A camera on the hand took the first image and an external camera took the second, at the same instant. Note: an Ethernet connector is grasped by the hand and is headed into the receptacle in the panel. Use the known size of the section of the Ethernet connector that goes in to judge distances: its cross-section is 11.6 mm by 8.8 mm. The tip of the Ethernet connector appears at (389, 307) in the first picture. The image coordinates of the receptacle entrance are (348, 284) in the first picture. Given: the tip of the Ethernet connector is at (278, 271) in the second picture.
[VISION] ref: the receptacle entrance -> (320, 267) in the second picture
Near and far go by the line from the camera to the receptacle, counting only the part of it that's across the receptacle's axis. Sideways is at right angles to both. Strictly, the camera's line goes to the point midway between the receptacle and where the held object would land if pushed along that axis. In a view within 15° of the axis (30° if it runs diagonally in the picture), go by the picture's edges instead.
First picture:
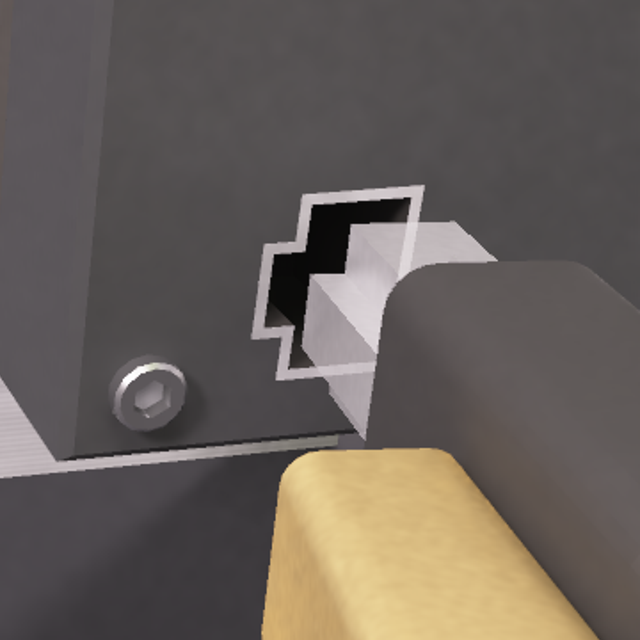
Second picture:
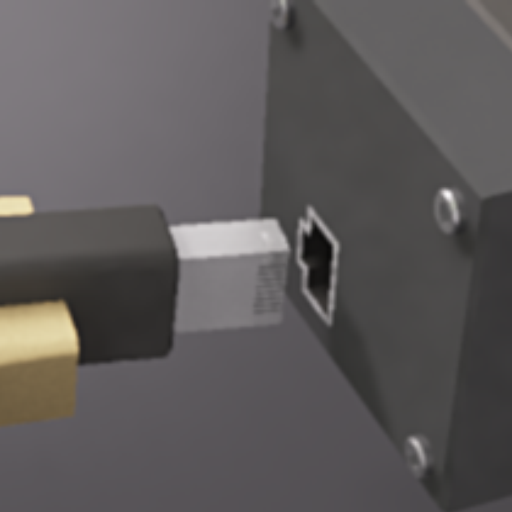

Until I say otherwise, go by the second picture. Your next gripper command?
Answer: Swing the Ethernet connector's back end 8° toward the bottom of the picture and 4° toward the viewer, pivoting on its leading end. Move the Ethernet connector 1 mm toward the bottom of the picture and 1 mm away from the viewer. Then push it straight in.
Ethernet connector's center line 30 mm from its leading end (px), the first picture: (577, 518)
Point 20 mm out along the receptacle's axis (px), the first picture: (498, 420)
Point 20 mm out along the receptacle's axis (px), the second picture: (176, 302)
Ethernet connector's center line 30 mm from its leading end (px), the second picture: (46, 290)
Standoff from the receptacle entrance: 6 mm
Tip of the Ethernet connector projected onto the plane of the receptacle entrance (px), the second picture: (320, 261)
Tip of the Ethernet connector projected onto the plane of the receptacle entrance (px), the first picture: (349, 271)
